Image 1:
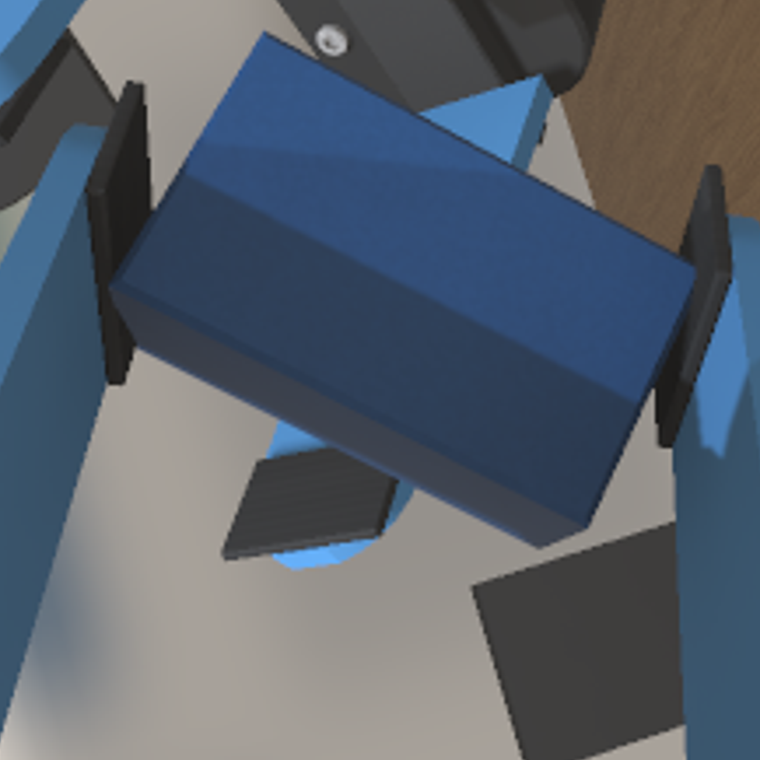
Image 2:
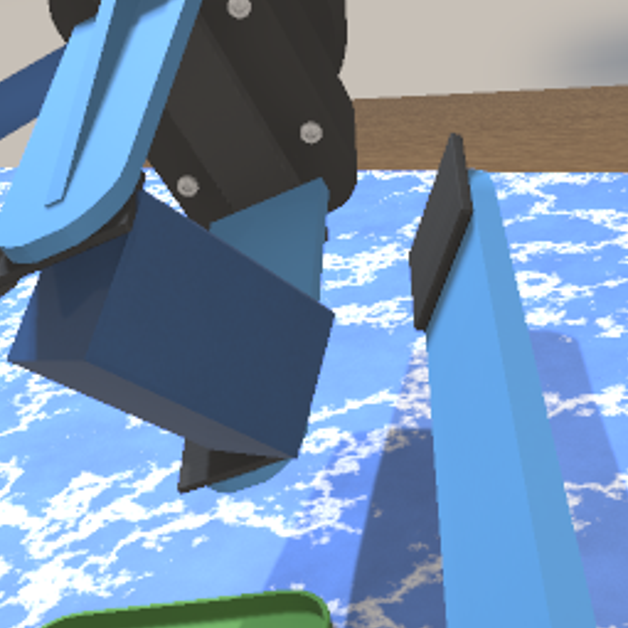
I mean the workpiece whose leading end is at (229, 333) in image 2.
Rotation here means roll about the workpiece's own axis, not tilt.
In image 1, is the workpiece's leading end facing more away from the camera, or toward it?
away

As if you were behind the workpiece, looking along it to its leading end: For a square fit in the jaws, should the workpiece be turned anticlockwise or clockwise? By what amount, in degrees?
anticlockwise, 20°

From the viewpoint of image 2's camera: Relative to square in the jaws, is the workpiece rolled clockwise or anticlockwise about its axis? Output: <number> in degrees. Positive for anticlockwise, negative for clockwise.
20
